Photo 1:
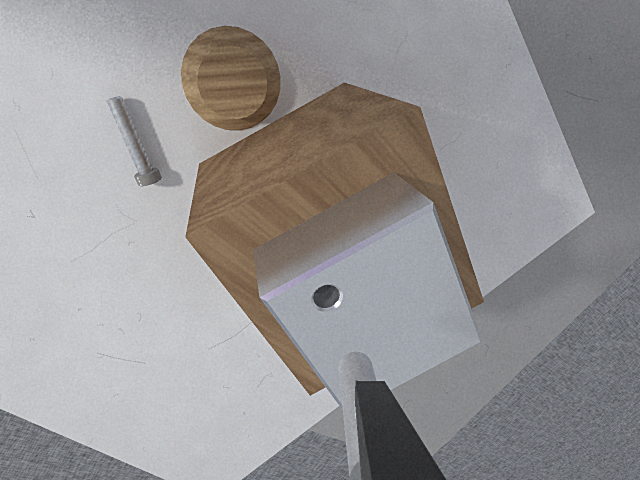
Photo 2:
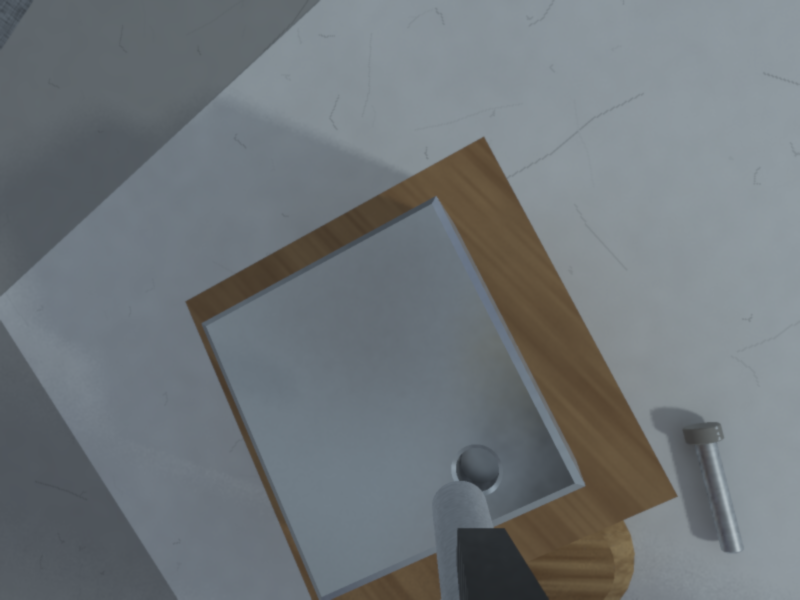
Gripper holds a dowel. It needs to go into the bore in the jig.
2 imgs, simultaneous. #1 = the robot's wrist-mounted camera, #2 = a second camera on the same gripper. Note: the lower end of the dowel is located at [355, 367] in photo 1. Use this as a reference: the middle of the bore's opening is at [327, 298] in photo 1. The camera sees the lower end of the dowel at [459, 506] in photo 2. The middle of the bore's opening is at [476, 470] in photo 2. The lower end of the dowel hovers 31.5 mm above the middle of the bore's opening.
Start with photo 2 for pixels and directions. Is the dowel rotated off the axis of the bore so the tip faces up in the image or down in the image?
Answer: up
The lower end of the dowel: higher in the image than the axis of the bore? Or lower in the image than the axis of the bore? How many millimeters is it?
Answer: 0.0 mm
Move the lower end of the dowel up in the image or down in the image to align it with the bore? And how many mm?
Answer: 0.0 mm
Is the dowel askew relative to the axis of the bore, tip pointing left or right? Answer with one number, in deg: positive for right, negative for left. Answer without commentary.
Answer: -12
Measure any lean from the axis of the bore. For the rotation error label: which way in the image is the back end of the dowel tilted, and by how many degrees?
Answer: Right, 12°
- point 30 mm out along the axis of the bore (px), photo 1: [354, 363]
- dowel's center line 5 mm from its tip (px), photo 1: [357, 377]
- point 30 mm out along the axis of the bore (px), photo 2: [459, 504]
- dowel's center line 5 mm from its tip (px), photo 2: [462, 522]
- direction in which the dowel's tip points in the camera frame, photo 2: [0.00, -0.19, 0.98]
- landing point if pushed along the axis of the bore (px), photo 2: [477, 470]
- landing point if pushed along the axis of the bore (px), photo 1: [327, 298]
